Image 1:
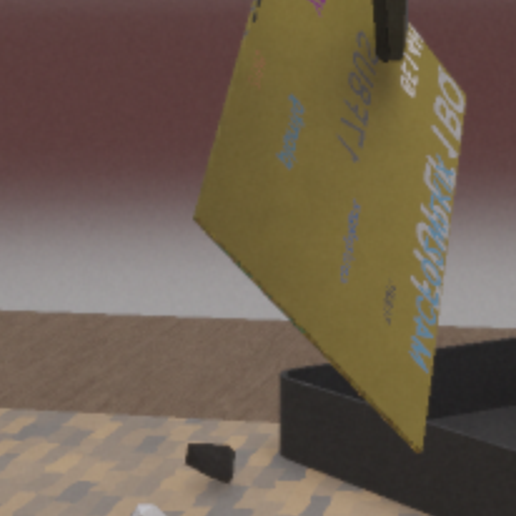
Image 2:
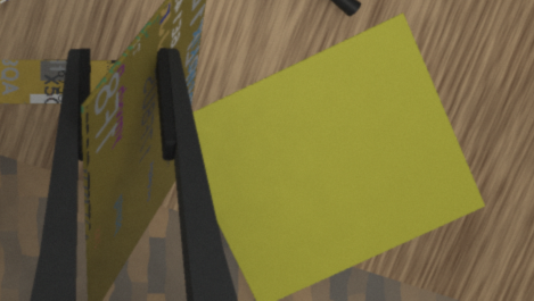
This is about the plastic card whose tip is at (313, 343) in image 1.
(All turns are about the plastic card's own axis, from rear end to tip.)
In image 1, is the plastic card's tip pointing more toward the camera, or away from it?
Toward
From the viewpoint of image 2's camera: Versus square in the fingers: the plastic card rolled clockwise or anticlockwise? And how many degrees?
31 deg clockwise
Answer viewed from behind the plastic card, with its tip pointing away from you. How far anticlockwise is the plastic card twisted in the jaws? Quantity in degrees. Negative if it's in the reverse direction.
-31
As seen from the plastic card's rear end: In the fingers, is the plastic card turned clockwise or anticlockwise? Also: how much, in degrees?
31 deg clockwise
